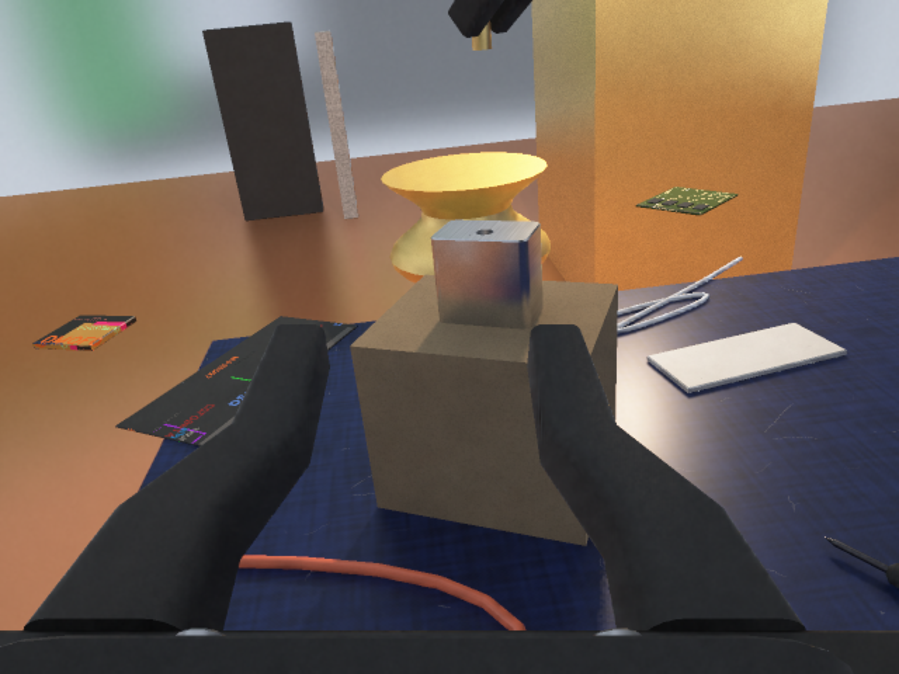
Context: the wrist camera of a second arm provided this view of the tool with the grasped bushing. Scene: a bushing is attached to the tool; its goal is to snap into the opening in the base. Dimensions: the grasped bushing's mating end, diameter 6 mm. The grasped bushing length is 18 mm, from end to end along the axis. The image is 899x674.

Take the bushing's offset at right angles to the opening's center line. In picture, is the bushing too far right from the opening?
Yes
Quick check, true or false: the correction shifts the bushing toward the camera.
True
